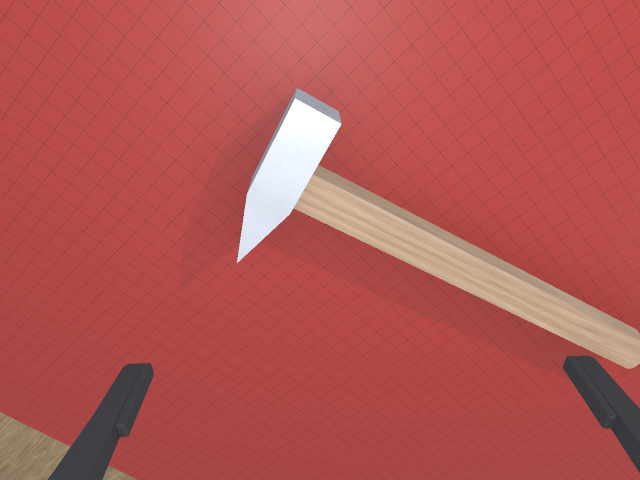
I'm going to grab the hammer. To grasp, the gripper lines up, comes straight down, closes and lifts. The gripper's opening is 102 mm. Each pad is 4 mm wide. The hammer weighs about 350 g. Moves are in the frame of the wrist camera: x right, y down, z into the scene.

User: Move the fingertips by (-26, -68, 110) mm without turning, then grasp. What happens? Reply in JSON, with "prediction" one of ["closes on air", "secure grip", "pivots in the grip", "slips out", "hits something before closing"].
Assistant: {"prediction": "secure grip"}
